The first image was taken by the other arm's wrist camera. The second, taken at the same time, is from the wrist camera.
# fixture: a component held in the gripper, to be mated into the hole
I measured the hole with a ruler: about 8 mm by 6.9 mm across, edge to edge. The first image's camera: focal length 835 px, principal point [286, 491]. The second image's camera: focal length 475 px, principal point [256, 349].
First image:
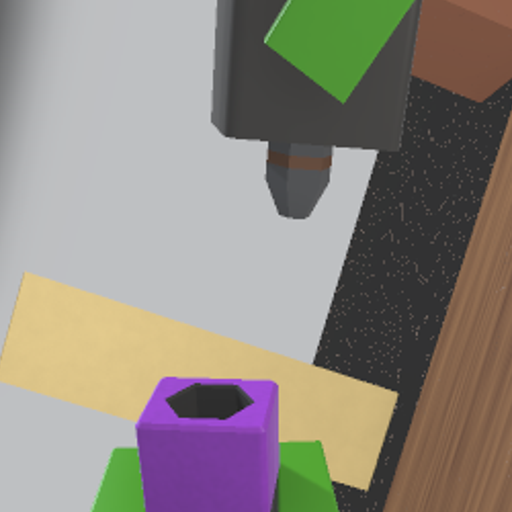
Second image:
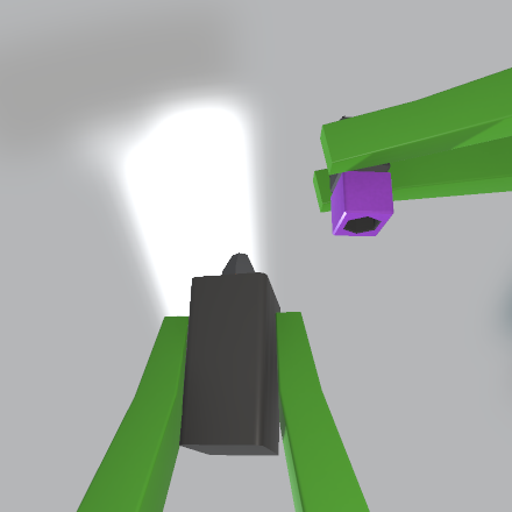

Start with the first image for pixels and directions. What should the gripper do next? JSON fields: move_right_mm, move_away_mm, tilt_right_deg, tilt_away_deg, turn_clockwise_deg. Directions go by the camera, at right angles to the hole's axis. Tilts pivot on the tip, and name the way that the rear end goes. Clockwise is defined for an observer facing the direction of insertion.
{"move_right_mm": -9.3, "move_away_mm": -26.5, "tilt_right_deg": -6, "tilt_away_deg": -2, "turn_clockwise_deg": 16}
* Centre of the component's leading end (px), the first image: [293, 215]
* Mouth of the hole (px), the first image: [209, 400]
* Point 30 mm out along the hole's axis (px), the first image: [186, 37]
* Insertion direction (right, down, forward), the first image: [0.01, 0.85, 0.53]
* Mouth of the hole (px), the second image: [361, 225]
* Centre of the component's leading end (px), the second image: [240, 256]
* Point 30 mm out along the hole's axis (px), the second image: [370, 357]
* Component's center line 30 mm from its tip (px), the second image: [234, 402]
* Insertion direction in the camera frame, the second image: [-0.02, -0.98, 0.20]
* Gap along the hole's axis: 10 mm
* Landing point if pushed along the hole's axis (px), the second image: [240, 210]
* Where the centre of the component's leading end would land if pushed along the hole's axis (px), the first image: [294, 303]
